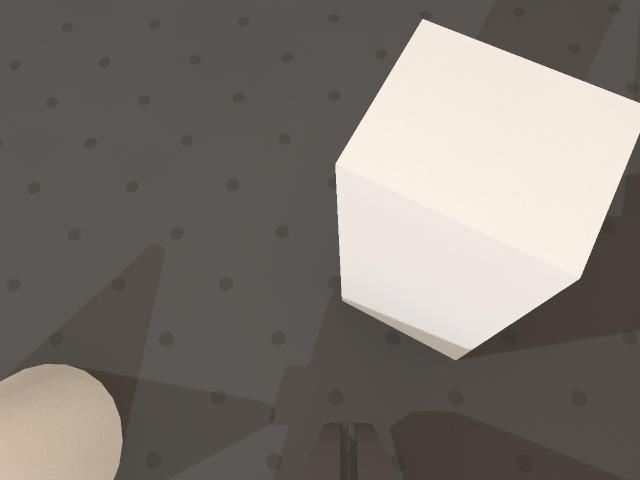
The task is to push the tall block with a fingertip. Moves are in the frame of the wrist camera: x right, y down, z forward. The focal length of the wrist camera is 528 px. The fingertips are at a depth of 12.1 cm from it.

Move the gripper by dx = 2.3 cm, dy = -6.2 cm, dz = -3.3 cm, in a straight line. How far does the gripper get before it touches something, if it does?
About 3.6 cm
